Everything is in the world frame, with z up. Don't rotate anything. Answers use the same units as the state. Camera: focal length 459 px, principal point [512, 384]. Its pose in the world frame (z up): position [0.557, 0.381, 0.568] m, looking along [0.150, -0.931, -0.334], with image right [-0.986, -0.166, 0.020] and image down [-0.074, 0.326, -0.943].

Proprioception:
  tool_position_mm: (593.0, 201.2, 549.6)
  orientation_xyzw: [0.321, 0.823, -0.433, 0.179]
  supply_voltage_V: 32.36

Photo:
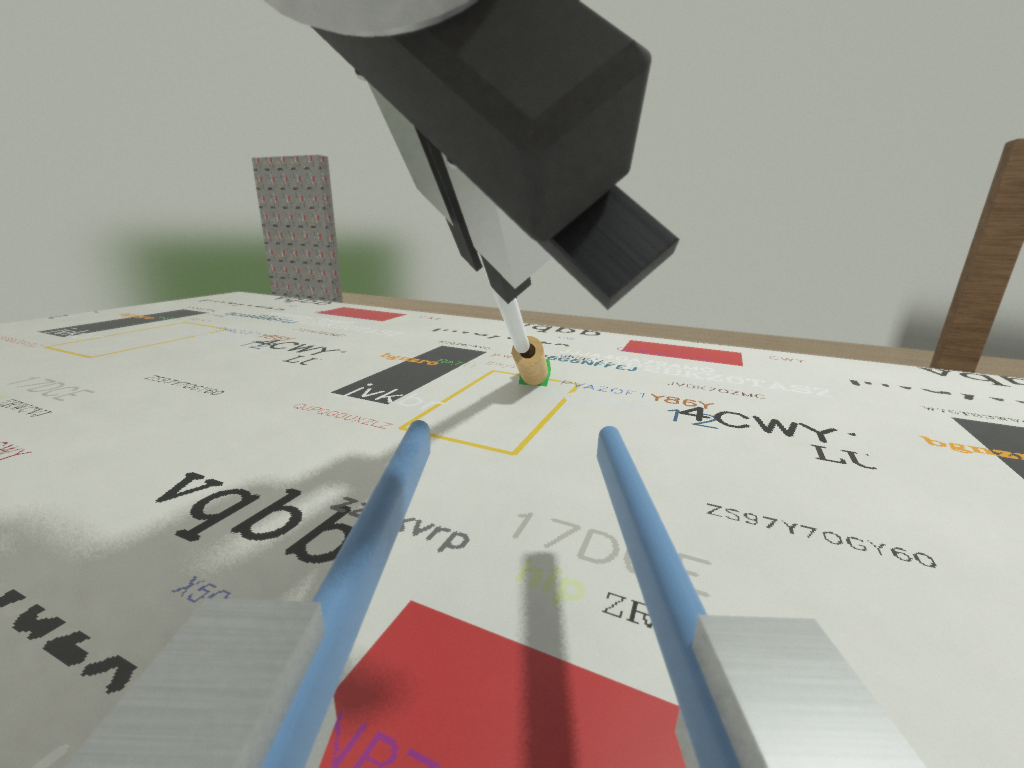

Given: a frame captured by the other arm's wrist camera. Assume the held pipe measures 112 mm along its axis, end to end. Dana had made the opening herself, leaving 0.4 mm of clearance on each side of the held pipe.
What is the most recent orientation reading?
[0.321, 0.823, -0.433, 0.179]

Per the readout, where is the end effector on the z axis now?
549.6 mm

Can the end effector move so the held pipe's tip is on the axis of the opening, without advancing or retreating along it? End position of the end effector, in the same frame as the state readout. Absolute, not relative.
(589.7, 202.5, 547.6)

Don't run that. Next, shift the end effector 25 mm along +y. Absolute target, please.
(593.0, 226.2, 549.6)
